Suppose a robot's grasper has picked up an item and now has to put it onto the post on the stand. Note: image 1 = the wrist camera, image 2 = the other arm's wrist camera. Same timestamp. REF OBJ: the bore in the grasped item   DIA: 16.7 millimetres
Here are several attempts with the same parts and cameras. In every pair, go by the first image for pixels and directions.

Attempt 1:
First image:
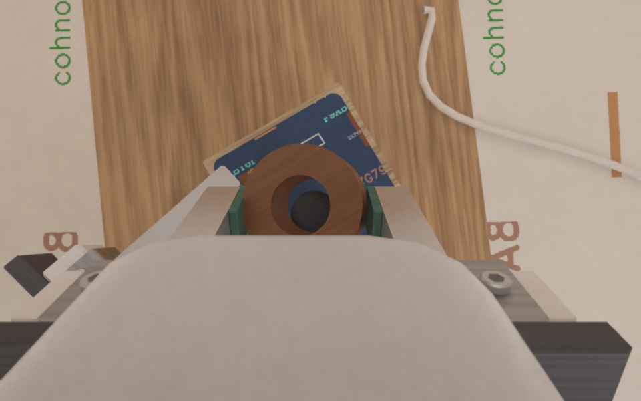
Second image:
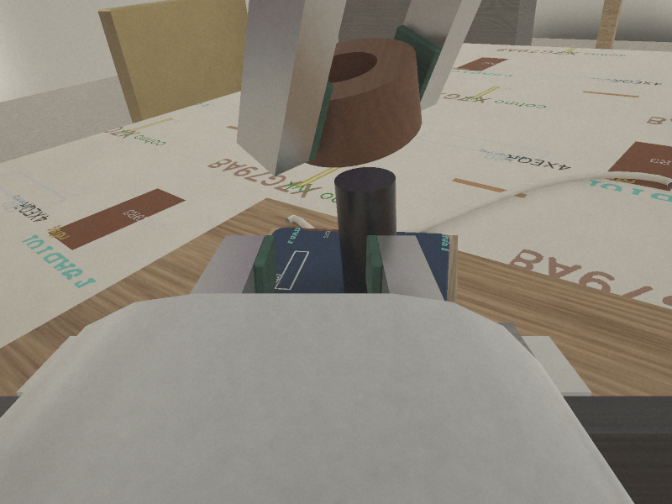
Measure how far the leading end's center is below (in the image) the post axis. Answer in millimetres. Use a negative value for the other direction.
-3

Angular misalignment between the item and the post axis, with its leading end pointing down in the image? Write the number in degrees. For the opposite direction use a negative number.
-1
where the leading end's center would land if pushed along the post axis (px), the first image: [314, 206]

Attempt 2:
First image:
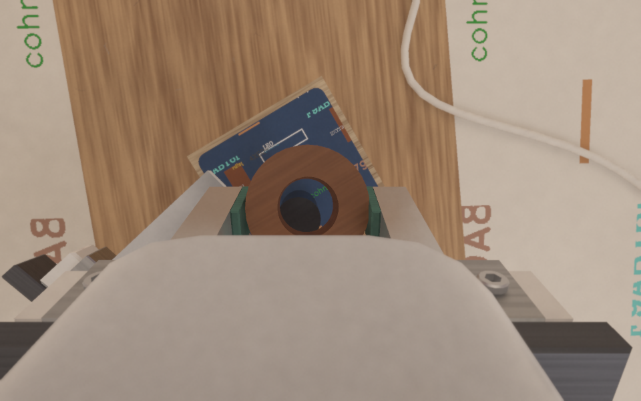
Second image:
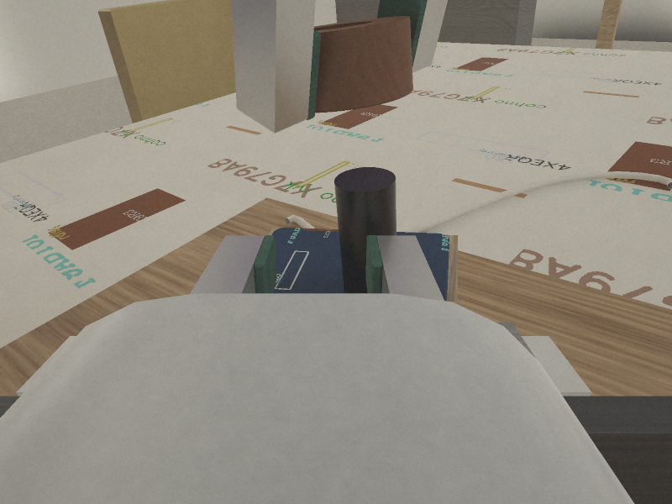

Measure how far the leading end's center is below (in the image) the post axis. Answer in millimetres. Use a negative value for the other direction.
-7

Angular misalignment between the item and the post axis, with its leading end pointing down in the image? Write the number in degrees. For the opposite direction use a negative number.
+4
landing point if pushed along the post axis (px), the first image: [305, 199]

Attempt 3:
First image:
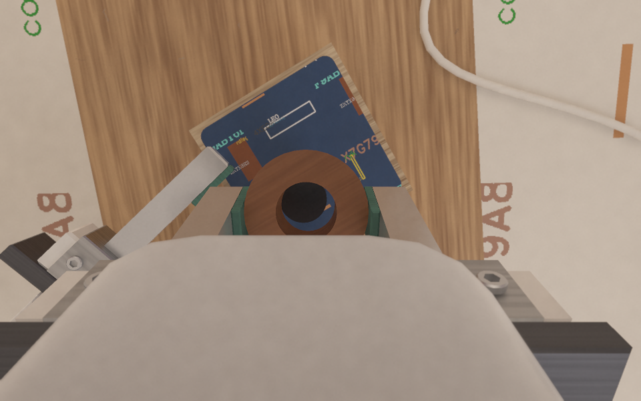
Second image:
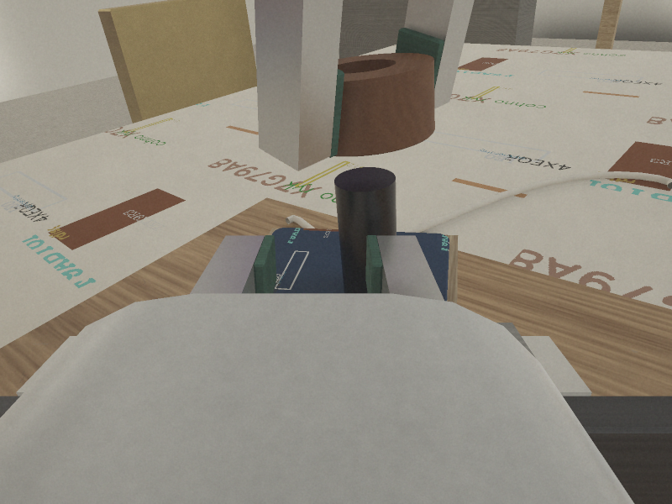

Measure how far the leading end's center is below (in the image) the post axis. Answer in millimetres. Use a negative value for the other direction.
0

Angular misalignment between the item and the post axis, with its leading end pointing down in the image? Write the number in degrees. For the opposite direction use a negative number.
+3
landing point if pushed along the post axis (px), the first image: [309, 198]

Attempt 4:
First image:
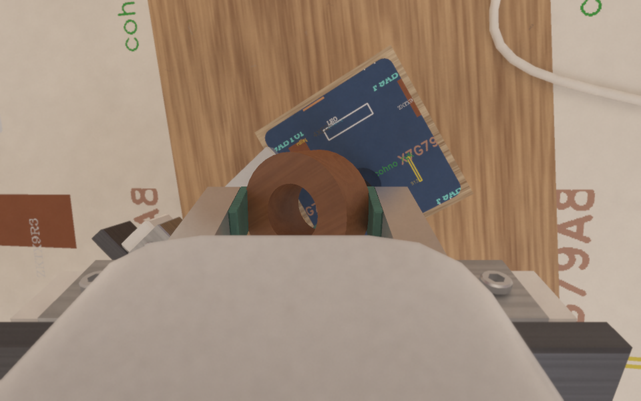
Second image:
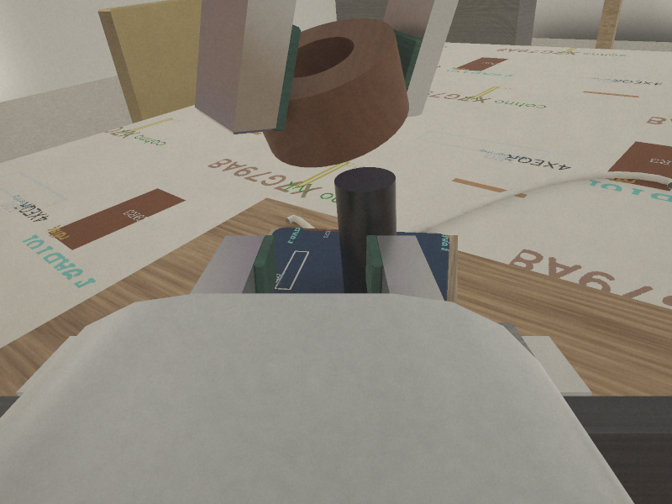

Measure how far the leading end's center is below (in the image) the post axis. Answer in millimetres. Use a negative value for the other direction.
-1
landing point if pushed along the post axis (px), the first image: [330, 196]

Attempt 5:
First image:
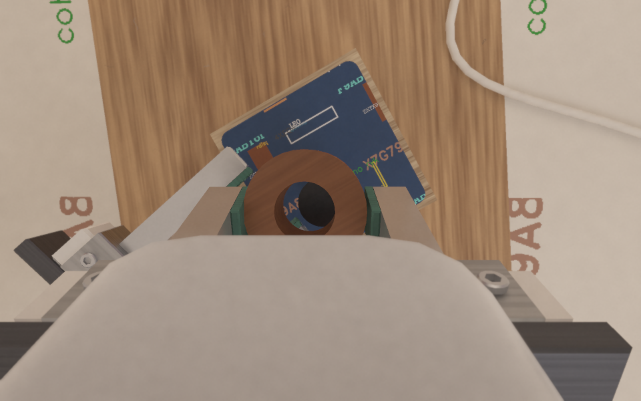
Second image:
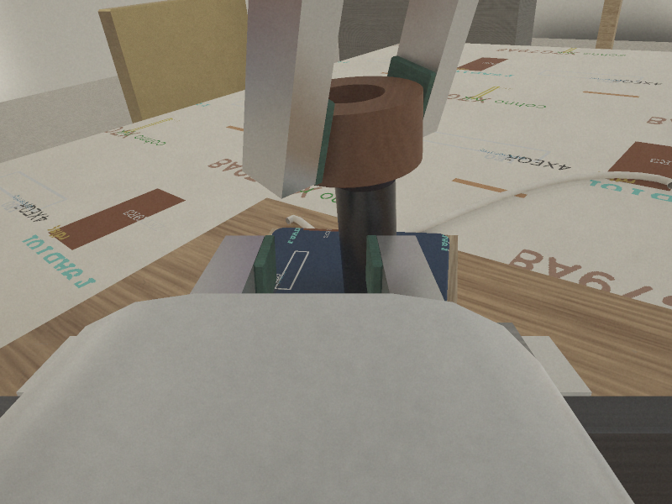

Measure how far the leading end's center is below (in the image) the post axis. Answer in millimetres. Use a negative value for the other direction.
0

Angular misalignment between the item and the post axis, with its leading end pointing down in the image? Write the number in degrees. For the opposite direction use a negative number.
0
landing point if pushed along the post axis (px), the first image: [311, 202]

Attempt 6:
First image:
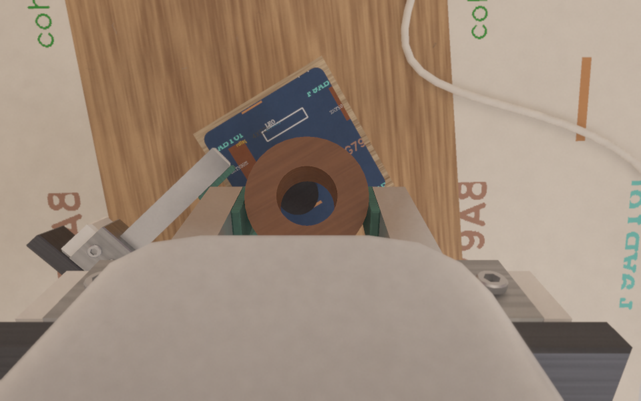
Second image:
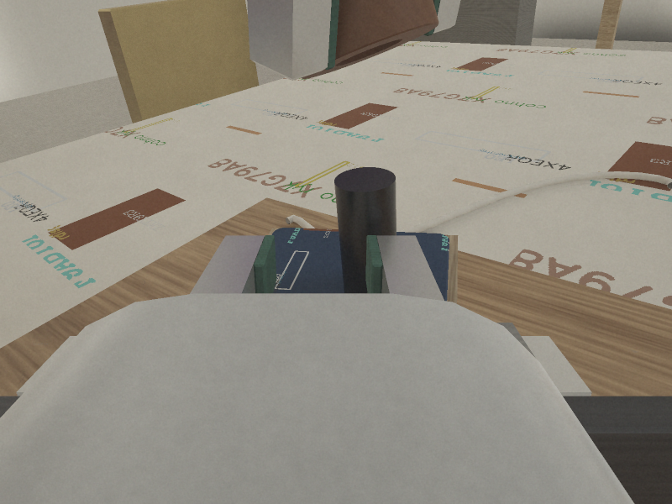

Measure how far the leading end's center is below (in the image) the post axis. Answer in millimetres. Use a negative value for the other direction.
0

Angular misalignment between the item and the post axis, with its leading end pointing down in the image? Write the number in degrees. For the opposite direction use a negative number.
+21
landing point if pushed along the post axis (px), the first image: [308, 193]
